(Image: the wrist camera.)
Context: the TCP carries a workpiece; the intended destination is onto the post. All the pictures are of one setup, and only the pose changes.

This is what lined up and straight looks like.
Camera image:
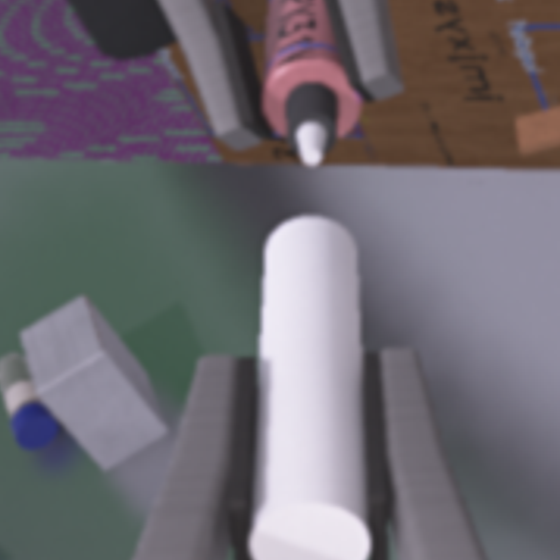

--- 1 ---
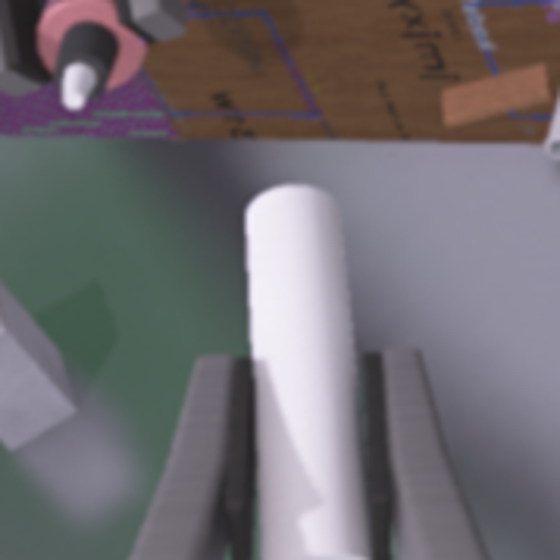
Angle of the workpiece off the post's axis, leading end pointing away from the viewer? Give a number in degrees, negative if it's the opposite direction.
-15
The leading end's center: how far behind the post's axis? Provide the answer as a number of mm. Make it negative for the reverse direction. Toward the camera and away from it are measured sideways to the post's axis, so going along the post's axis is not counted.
1.6
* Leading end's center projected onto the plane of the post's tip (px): (294, 143)
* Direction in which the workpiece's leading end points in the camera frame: [-0.09, -0.71, 0.70]
